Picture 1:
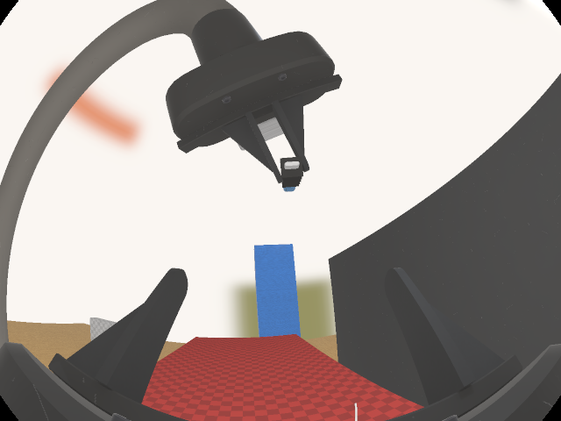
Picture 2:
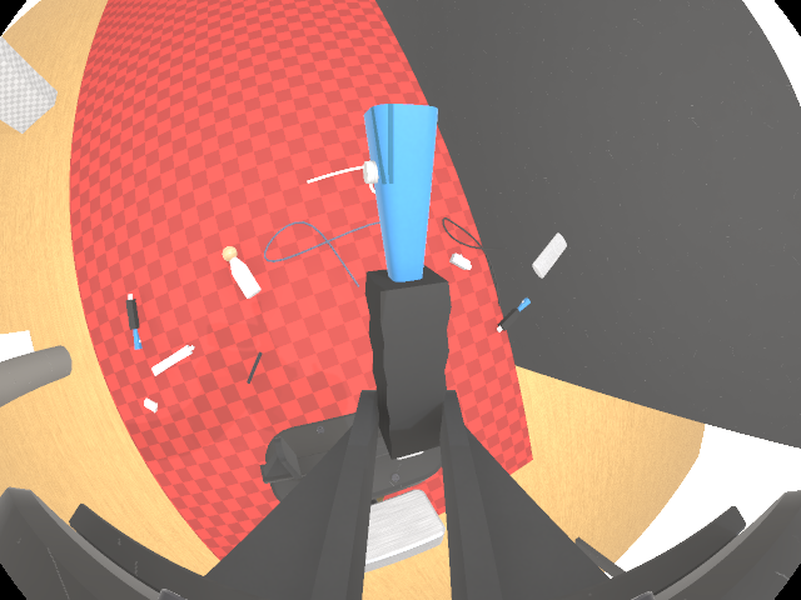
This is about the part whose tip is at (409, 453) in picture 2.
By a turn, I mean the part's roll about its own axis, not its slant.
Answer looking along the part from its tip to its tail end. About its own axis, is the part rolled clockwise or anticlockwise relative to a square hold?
clockwise

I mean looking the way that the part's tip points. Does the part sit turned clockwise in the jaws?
no
